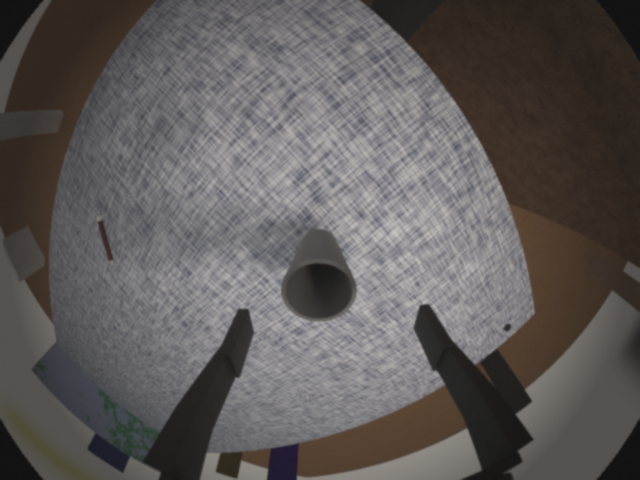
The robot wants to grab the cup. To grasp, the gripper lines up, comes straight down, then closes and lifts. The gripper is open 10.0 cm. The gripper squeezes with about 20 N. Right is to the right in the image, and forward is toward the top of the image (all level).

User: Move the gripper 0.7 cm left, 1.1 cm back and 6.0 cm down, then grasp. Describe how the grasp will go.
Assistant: It's held firmly, and lifts cleanly.

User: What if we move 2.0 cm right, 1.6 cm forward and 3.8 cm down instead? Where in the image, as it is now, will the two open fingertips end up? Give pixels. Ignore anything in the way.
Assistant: (289, 268) and (425, 265)

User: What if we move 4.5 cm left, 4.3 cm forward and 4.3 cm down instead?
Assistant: (202, 231) and (340, 228)

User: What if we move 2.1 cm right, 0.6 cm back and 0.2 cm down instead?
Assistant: (286, 328) and (439, 319)

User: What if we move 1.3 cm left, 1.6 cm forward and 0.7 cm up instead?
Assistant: (222, 304) and (405, 303)

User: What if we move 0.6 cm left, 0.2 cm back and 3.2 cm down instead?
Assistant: (254, 294) and (392, 292)

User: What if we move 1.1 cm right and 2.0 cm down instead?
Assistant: (274, 303) and (420, 298)

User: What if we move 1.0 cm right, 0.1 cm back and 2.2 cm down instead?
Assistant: (273, 302) and (417, 298)

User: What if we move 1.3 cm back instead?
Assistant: (255, 336) and (411, 332)
